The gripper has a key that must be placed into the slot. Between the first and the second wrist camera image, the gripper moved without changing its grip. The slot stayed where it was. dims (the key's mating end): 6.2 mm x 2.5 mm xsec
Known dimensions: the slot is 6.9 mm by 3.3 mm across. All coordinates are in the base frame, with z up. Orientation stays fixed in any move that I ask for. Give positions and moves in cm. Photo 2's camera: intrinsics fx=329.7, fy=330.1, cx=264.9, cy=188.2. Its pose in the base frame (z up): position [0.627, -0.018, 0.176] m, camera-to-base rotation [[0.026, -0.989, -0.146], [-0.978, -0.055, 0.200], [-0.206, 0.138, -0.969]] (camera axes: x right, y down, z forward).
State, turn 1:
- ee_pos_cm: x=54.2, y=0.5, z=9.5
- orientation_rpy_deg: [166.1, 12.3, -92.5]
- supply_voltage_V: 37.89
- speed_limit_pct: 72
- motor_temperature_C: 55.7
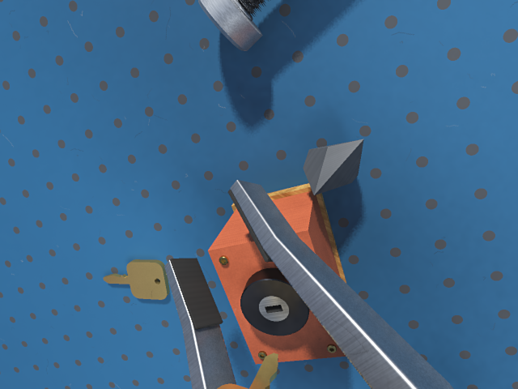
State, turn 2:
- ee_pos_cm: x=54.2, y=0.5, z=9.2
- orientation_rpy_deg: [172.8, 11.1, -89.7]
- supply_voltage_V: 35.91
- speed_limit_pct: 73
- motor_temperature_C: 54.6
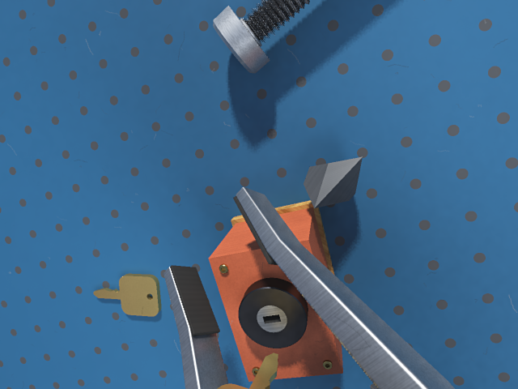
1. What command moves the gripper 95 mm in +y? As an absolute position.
x=54.2, y=10.0, z=9.2
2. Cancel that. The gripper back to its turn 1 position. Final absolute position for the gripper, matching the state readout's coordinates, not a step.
x=54.2, y=0.5, z=9.5
